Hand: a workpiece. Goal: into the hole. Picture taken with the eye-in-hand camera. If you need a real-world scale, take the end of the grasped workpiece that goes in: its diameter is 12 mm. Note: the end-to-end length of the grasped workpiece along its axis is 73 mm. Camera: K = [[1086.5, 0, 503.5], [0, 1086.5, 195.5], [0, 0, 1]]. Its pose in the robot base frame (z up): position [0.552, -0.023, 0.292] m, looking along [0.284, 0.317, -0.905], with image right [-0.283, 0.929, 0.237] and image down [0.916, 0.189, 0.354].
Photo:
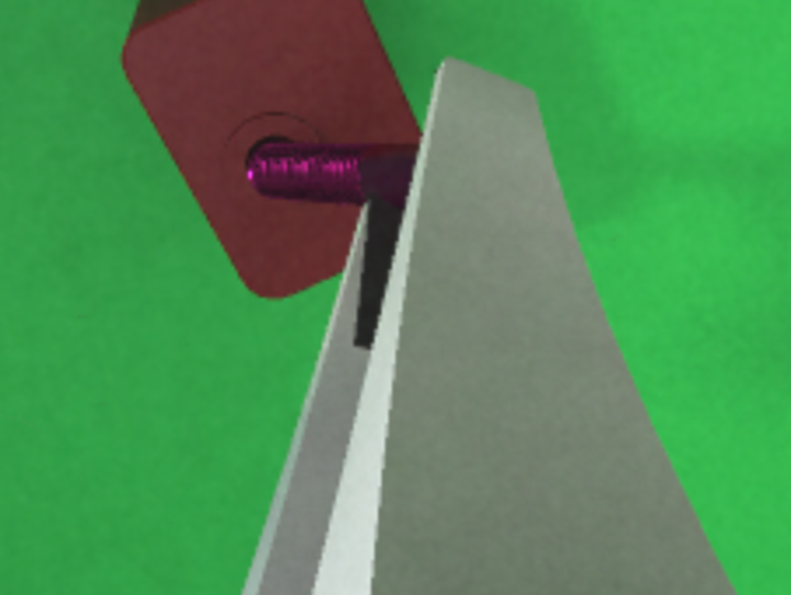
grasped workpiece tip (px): [272, 170]
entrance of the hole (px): [275, 162]
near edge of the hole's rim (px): [271, 135]
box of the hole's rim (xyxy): [245, 135, 304, 189]
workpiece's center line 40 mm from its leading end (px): [387, 175]
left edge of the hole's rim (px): [245, 166]
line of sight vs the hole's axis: 19.2 degrees
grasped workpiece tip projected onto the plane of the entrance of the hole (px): [271, 165]
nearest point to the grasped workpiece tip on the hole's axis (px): [276, 167]

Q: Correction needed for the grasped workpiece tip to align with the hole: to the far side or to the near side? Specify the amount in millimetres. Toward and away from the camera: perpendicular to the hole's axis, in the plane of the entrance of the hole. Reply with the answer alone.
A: near side, 0.5 mm

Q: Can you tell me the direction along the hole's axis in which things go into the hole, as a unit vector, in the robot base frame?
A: [0.00, 0.00, -1.00]

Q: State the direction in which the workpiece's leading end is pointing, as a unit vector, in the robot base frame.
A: [0.36, -0.40, -0.84]

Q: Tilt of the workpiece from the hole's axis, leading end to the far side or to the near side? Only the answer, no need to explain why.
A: far side

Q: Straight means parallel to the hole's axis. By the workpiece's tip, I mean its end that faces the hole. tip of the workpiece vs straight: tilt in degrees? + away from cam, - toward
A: +13.7°

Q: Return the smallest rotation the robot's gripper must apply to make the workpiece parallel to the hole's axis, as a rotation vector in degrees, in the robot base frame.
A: [25, 22, 0]
